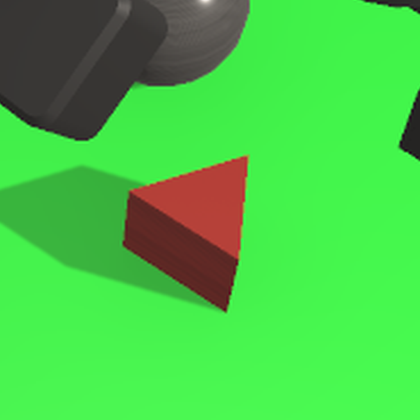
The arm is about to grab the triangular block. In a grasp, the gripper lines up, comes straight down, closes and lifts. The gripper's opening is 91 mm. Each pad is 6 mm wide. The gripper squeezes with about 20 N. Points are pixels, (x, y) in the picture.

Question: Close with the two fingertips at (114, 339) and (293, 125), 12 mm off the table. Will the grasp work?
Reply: Yes.
